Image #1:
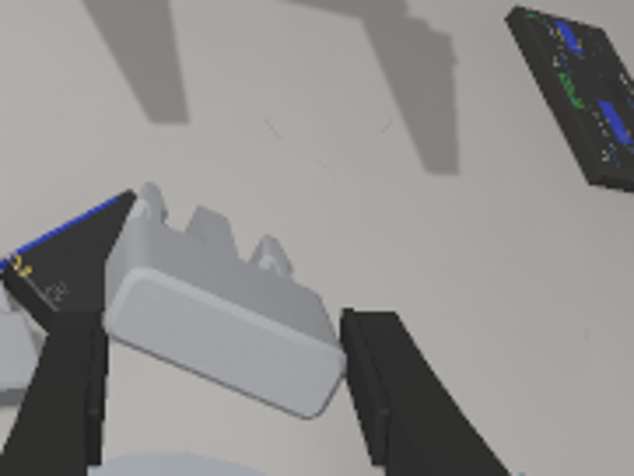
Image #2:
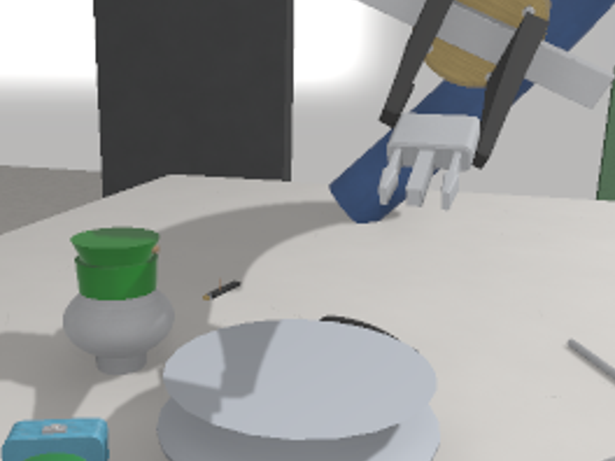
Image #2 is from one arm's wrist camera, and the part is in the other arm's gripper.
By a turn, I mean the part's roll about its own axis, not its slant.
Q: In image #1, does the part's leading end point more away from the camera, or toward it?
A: Away
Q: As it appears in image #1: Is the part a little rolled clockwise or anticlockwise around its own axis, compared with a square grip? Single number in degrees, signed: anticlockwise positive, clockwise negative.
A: -25
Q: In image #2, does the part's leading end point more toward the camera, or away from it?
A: Toward
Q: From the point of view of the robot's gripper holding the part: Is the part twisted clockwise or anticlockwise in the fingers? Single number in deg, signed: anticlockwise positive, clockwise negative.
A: -25
